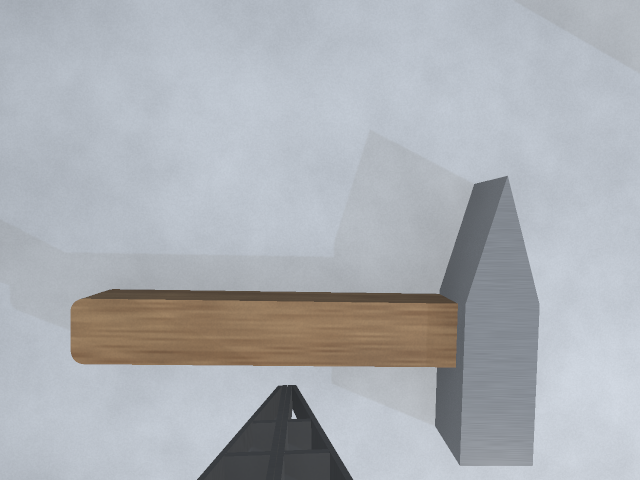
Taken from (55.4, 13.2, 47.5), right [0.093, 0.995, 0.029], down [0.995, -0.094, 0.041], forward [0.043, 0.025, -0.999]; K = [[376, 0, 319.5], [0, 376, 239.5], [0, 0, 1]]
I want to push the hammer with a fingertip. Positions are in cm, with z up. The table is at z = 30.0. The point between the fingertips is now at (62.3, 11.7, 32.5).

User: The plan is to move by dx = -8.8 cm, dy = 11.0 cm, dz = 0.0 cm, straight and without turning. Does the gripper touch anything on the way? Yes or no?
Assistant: Yes
